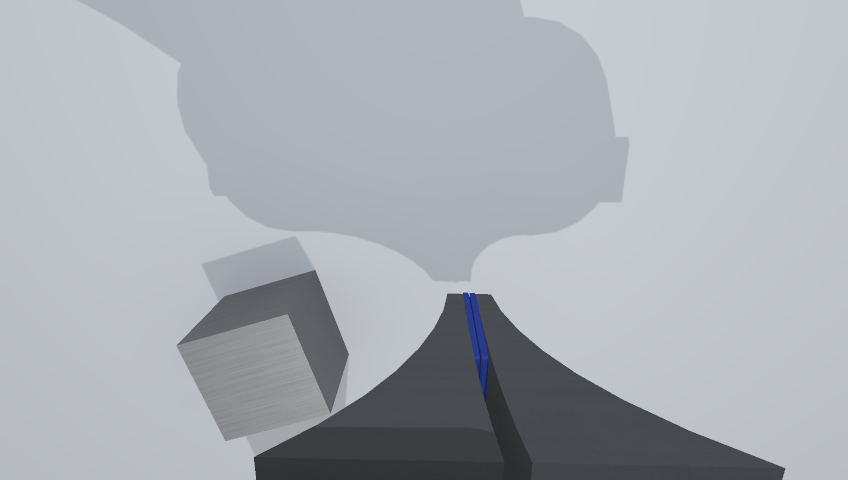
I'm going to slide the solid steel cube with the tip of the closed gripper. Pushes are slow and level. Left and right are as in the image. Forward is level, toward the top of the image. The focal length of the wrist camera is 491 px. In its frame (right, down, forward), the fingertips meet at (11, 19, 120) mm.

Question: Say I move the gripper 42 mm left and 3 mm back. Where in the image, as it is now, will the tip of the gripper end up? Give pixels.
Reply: (296, 326)

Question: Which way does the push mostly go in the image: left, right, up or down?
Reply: left

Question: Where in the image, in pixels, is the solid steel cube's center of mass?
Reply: (273, 350)

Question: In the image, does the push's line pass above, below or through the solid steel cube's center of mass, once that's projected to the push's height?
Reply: Above it

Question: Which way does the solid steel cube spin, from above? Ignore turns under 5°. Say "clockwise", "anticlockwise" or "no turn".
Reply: anticlockwise
